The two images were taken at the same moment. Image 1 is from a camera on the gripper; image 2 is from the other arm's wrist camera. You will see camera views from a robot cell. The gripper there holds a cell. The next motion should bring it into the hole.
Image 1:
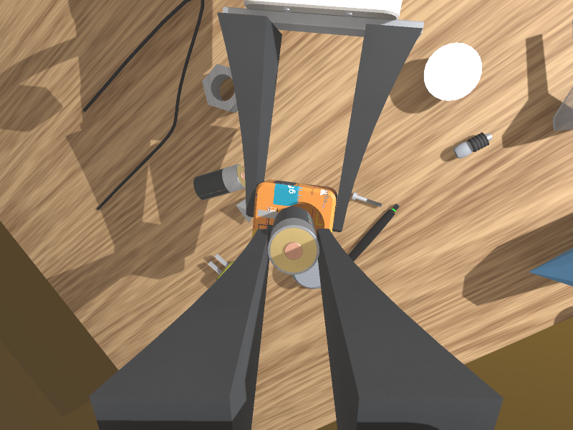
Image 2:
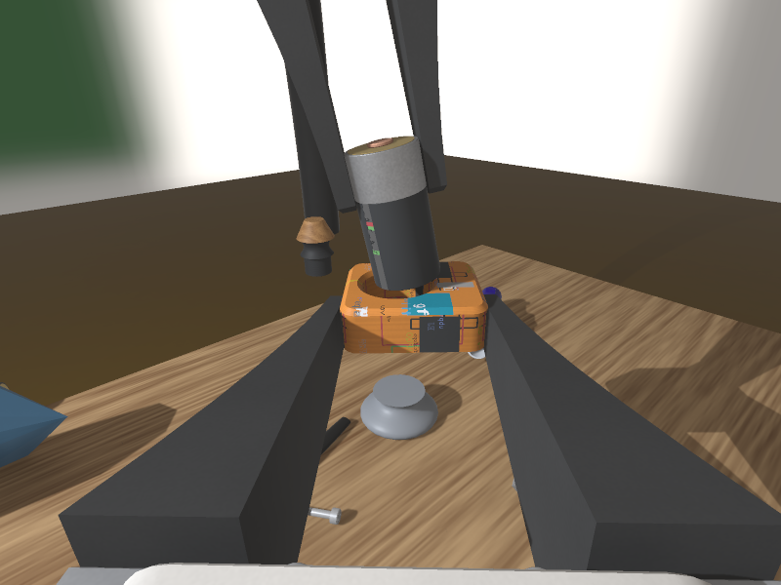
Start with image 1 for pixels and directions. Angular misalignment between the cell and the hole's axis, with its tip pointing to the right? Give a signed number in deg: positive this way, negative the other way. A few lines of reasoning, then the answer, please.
Tip at [293, 226]
50 mm back along its center line: [293, 250]
If it were straight, that would be at [276, 250]
The difference has a component of 17.3 px to the right
At about 1.96 px/mm, that's 17.3 / 1.96 = 8.8 mm
Its tail end leans asin(8.8 / 50) = 10° that way, so its tip points to the left
=> -10
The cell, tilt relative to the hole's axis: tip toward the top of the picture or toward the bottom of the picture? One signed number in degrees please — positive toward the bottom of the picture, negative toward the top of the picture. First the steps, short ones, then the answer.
Tip at [293, 226]
50 mm back along its center line: [293, 250]
If it were straight, that would be at [276, 250]
The difference has a component of 0.9 px toward the top of the picture
At about 1.9 px/mm, that's 0.9 / 1.9 = 0.5 mm
Its tail end leans asin(0.5 / 50) = 1° that way, so its tip points toward the bottom of the picture
=> 1
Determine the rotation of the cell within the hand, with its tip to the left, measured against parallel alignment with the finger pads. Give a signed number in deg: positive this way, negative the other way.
0
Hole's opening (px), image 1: [300, 225]
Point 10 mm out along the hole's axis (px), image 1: [297, 229]
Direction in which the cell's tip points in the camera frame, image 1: [0.02, -0.22, 0.98]
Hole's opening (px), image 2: [397, 281]
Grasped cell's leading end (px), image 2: [407, 275]
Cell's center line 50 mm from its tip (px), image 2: [380, 144]
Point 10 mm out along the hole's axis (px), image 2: [396, 257]
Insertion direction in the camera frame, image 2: [0.03, 0.90, 0.44]
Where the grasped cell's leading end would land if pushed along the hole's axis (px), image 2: [407, 280]
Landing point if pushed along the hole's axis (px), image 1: [294, 225]
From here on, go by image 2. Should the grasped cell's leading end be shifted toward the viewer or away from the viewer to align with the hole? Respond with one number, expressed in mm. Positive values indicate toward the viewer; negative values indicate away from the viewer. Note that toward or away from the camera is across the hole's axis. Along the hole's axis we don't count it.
0.5
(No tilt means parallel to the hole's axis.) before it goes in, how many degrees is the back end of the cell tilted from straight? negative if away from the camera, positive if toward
+2°
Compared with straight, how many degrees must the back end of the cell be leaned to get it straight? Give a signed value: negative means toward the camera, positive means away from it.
+2°
